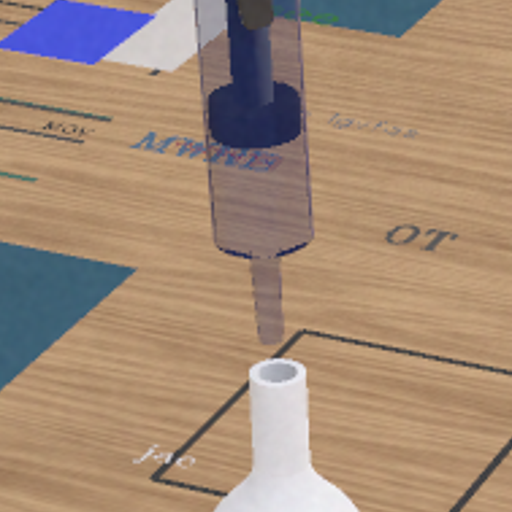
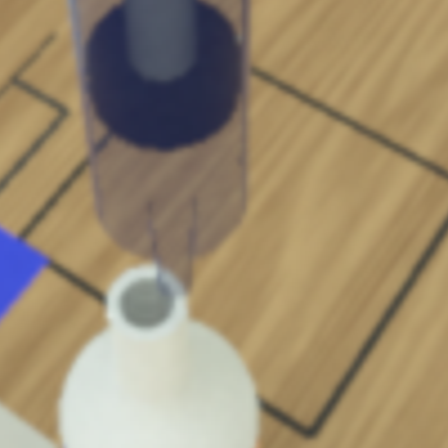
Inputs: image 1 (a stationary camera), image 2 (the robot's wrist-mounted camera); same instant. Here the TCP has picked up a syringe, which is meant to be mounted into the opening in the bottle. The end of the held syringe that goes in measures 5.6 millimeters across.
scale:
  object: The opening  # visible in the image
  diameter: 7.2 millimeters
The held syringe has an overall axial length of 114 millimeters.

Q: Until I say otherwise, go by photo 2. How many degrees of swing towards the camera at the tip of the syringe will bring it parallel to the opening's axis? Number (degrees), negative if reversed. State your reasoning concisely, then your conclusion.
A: If it were straight, the syringe would be seen about 27° from end-on
It's seen about 28° from end-on
Its top leans 28 - 27 = 1° away from the camera, so its tip points towards the camera
=> -1

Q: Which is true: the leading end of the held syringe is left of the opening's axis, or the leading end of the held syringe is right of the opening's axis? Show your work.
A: Tip at [175, 282], opening at [146, 303]
Gap along the axis ≈ 4.8 mm
Pushed straight in, it lands at [177, 300]
Its miss has a component of 30.6 px right
Scale that way ≈ 7.75 px/mm
Offset = 30.6 / 7.75 = 3.9 mm
=> right
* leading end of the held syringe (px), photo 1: [270, 339]
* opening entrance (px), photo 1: [277, 372]
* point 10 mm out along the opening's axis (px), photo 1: [275, 323]
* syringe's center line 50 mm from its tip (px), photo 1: [252, 86]
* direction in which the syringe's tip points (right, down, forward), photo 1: [0.02, 0.86, 0.50]
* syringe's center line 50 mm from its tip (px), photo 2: [161, 37]
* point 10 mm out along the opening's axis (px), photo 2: [142, 265]
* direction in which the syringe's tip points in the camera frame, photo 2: [0.05, 0.69, 0.73]
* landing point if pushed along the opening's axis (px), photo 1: [272, 362]

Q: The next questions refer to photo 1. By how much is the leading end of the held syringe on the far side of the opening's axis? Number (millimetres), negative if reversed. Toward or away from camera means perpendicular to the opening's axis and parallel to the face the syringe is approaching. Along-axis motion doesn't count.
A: 3.9

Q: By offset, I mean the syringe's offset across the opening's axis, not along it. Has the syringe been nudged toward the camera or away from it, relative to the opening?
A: Away from it
